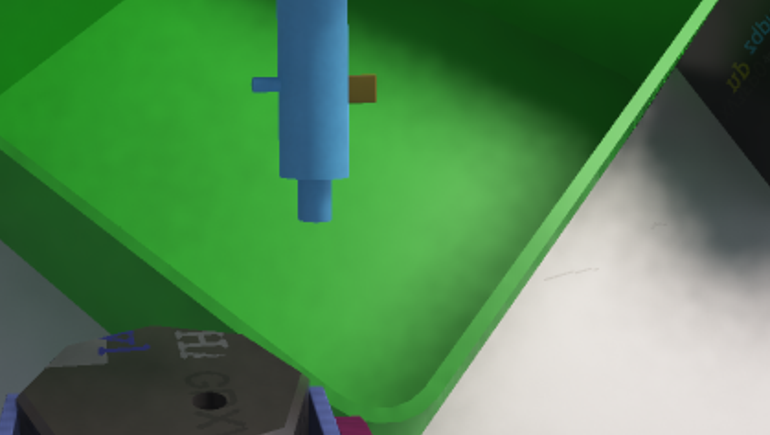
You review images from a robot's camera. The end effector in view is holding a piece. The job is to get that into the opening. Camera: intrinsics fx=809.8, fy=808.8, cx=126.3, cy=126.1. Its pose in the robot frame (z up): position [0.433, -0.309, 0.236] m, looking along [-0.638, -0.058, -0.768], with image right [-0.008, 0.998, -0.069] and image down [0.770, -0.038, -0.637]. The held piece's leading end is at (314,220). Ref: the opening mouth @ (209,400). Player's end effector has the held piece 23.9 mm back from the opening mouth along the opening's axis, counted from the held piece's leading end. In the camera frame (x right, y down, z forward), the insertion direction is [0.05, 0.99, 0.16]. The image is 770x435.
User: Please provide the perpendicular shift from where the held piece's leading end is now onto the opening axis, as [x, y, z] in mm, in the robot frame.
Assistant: [-0.4, -13.6, -0.3]

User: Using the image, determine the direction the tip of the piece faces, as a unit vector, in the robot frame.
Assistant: [0.74, -0.02, -0.67]

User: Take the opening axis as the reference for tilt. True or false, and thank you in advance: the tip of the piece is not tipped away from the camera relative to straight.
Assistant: True

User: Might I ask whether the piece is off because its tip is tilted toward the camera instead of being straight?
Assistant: Yes

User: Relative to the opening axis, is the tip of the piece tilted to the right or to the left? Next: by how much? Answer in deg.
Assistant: 0.3 degrees left

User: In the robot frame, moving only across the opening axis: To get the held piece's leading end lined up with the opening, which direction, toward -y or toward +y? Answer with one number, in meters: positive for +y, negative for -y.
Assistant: -0.014

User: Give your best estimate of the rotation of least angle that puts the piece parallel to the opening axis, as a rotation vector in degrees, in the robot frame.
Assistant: [1, 7, 1]

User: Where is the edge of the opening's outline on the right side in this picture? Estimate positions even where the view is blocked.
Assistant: (227,401)

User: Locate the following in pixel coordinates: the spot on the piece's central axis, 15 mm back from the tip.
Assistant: (313,98)

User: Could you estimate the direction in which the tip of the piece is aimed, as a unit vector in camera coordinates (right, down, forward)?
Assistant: [0.02, 1.00, 0.04]
